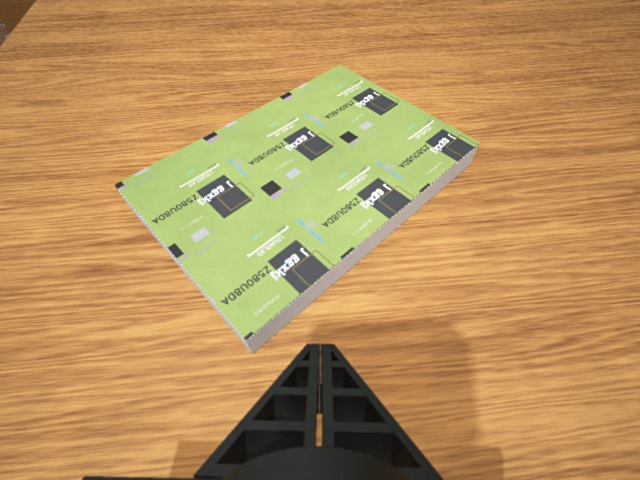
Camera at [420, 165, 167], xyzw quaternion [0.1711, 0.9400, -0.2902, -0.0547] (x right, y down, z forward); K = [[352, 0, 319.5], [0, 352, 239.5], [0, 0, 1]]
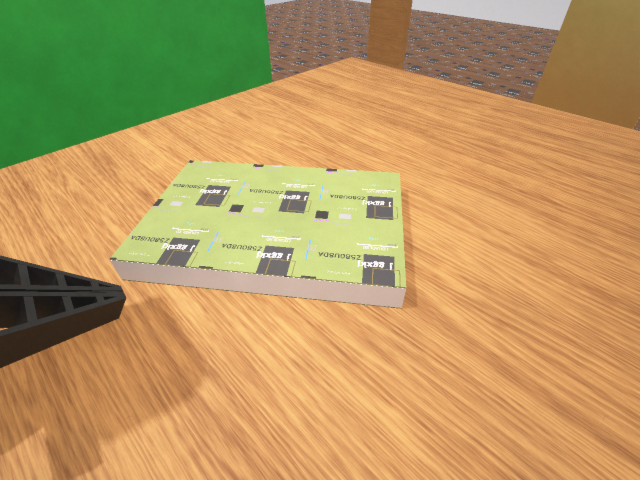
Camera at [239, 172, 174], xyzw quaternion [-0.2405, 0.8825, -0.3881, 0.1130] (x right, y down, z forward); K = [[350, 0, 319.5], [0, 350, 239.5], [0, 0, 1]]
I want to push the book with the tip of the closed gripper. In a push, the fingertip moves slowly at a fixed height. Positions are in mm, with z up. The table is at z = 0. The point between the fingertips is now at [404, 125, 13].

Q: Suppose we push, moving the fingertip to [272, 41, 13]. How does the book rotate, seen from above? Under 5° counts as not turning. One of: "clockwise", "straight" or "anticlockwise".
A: straight

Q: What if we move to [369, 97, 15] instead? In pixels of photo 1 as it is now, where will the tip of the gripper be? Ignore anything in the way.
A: [366, 277]
